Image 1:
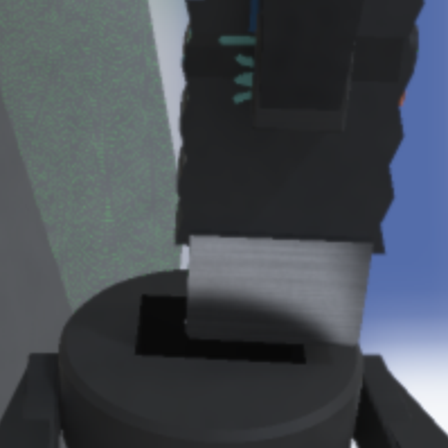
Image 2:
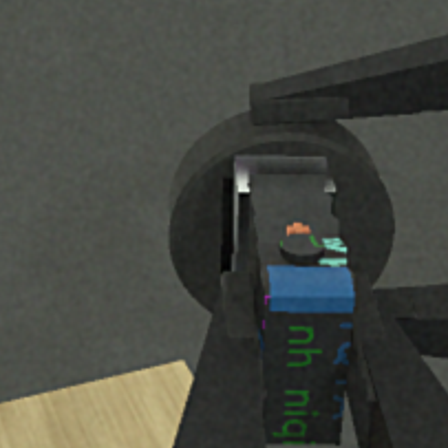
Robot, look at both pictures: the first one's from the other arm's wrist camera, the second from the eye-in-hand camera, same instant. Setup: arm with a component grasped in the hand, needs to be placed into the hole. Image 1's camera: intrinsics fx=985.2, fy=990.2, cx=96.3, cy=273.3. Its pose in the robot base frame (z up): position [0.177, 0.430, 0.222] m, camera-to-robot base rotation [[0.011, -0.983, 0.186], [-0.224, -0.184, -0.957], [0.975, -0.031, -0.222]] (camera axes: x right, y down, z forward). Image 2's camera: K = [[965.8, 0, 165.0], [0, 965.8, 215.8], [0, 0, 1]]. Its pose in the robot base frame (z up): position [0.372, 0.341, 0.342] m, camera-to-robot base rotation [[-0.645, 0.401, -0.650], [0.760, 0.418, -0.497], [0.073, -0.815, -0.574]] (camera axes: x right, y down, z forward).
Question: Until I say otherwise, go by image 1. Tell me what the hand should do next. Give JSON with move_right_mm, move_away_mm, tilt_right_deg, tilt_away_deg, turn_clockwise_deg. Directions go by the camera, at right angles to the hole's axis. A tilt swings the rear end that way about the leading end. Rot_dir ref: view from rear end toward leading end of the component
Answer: {"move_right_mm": -8.8, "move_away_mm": 1.3, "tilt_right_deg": 0, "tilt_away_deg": -1, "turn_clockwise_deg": 0}

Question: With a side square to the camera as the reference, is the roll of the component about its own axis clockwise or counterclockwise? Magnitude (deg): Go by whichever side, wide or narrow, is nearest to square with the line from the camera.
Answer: counterclockwise, 5.7 degrees
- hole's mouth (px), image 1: [219, 327]
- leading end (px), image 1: [267, 314]
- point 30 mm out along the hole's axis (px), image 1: [229, 182]
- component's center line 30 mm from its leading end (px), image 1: [282, 162]
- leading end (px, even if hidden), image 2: [276, 211]
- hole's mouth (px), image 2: [265, 233]
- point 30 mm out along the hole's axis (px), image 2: [277, 298]
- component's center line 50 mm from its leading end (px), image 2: [296, 329]
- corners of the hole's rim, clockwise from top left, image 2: [222, 177], [312, 176], [305, 286], [220, 287]
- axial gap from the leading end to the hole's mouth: 4.7 mm
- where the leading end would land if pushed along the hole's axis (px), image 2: [274, 202]
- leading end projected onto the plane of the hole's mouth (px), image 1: [265, 335]
